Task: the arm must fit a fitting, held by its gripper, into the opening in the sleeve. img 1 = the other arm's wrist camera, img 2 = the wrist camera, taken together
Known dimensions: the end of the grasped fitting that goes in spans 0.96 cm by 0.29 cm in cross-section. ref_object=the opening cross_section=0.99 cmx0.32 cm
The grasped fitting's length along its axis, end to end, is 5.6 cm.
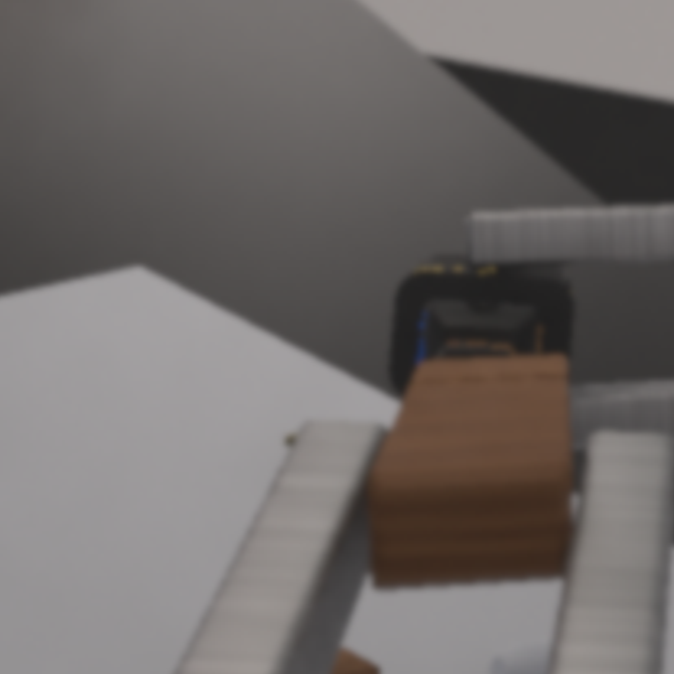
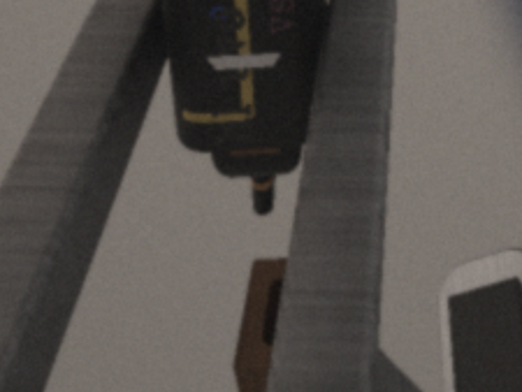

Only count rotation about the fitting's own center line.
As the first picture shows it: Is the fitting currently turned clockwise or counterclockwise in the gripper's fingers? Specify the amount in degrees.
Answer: 6° clockwise
